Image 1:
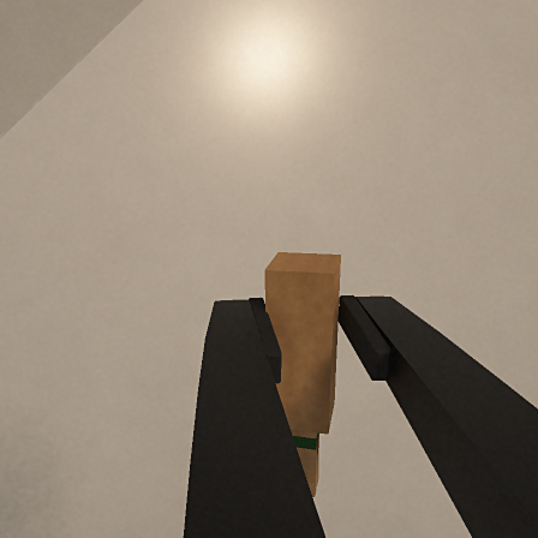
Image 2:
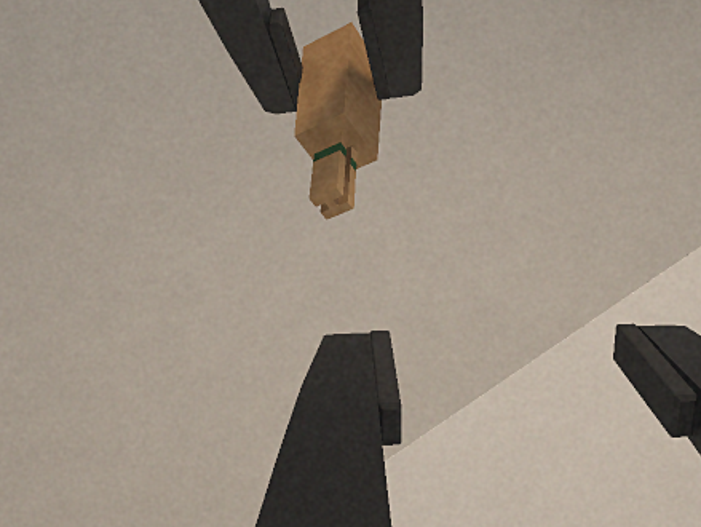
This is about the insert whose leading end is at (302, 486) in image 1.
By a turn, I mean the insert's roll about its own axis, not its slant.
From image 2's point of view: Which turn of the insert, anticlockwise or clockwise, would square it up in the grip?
Clockwise

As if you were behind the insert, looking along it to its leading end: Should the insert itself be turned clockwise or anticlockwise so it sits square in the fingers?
Anticlockwise

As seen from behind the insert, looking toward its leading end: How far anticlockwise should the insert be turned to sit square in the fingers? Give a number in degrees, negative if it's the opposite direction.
19
